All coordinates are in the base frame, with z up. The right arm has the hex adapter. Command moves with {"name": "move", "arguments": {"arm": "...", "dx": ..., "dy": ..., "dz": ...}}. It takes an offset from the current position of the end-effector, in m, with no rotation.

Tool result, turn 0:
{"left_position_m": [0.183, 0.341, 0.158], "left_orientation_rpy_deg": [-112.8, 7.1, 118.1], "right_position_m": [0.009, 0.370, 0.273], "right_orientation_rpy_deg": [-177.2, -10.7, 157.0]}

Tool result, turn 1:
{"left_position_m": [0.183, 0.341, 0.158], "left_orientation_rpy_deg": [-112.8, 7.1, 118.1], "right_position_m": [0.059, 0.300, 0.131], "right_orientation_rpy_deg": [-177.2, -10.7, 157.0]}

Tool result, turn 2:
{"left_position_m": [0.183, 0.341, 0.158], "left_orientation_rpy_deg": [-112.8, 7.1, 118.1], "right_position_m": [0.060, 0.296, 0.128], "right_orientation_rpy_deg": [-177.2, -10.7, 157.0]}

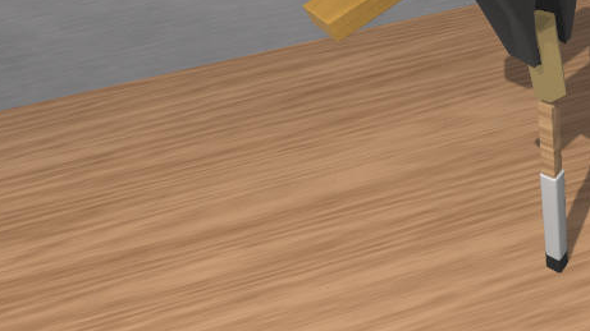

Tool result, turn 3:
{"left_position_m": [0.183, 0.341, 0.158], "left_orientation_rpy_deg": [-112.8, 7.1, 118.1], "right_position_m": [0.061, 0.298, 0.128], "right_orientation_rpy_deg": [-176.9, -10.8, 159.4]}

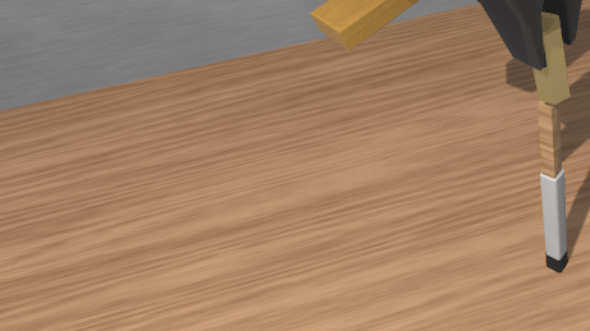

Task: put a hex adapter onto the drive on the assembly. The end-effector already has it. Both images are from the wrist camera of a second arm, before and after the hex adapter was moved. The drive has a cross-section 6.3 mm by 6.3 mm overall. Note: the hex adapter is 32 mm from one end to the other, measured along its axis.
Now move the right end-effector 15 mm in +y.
{"name": "move", "arguments": {"arm": "right", "dx": 0.000, "dy": 0.015, "dz": 0.000}}

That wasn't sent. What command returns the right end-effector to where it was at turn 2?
{"name": "move", "arguments": {"arm": "right", "dx": -0.001, "dy": -0.002, "dz": 0.000}}

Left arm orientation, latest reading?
[-112.8, 7.1, 118.1]
